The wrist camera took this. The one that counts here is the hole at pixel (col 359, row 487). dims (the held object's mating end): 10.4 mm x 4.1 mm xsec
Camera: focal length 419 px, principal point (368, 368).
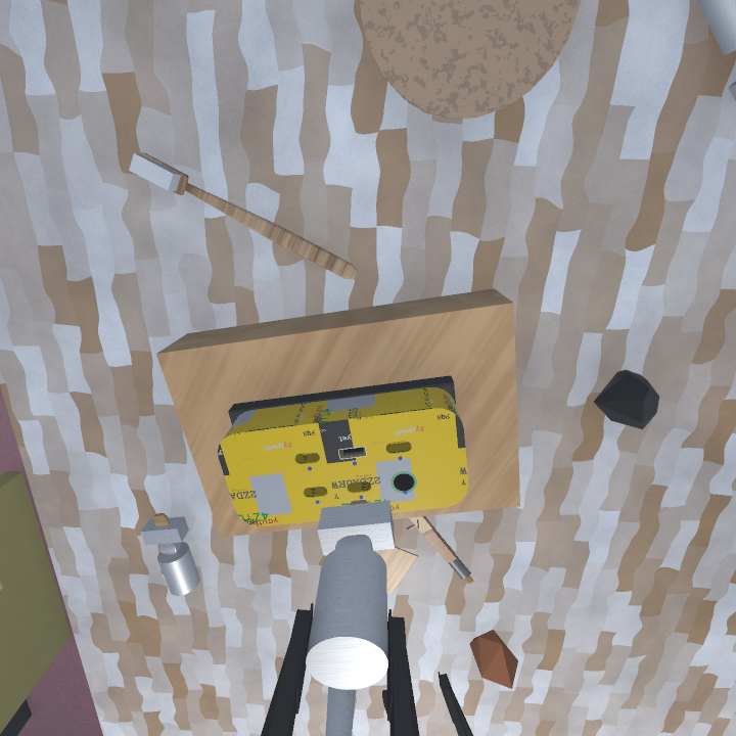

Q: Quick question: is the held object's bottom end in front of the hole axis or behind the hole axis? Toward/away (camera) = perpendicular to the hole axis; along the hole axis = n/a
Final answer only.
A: In front
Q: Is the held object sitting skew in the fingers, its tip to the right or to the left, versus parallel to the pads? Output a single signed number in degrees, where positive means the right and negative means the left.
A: 0.0
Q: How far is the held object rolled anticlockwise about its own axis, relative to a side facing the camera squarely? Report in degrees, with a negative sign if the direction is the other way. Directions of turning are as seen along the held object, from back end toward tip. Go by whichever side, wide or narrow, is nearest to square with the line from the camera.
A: 12.8
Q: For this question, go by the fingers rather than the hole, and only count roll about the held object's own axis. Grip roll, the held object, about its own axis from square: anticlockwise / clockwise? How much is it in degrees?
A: 12.8 degrees anticlockwise
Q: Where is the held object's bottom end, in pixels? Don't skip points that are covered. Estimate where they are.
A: (359, 502)
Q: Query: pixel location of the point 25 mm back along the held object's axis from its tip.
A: (355, 548)
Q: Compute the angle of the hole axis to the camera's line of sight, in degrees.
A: 36.9
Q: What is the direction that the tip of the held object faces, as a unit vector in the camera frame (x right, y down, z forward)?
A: [0.03, -0.35, 0.93]
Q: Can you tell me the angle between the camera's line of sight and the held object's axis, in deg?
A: 38.7
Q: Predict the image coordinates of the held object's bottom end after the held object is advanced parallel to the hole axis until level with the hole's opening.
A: (362, 462)
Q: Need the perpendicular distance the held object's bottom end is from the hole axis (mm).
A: 14.7
